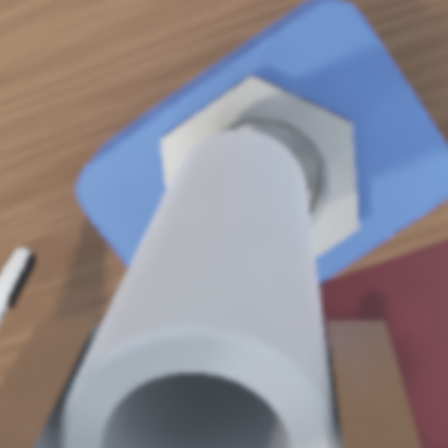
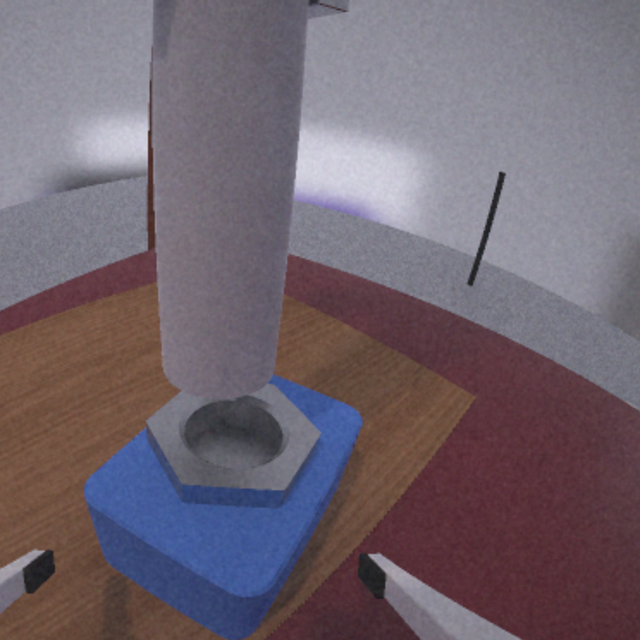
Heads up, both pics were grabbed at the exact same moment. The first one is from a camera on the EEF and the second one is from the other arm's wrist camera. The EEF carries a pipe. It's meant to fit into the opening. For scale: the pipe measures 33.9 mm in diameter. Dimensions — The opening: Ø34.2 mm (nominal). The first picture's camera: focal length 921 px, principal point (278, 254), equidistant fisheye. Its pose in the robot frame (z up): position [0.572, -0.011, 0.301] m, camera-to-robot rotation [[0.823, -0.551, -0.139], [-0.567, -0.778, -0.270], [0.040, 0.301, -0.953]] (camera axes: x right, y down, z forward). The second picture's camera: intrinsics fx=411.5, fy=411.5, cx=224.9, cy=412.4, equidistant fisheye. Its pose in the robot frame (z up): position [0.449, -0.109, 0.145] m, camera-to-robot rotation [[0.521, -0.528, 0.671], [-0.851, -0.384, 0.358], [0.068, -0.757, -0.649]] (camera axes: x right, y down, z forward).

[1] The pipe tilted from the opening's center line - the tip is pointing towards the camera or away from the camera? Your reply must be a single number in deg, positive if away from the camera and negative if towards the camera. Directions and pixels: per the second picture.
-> 1

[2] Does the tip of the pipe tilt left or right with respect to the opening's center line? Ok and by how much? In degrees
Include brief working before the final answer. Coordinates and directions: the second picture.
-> Tip at (218, 363)
50 mm back along its center line: (223, 198)
If it were straight, that would be at (231, 198)
The difference has a component of 7.2 px left
At about 4.07 px/mm, that's 7.2 / 4.07 = 1.8 mm
Its tail end leans asin(1.8 / 50) = 2° that way, so its tip points right
So: 2° right
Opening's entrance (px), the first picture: (261, 185)
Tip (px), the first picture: (239, 195)
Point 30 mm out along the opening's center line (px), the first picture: (263, 212)
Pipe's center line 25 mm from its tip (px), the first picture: (234, 222)
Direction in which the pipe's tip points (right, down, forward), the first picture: [0.00, -0.30, 0.95]
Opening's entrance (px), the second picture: (234, 427)
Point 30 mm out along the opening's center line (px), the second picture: (242, 352)
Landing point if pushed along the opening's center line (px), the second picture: (214, 425)
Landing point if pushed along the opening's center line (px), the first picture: (239, 173)

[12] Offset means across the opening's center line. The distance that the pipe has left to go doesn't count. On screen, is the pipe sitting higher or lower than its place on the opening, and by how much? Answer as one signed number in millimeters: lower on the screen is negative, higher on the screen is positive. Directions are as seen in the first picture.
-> +3.3 mm

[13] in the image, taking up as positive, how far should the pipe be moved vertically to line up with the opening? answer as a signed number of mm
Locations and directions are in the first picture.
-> -3.3 mm
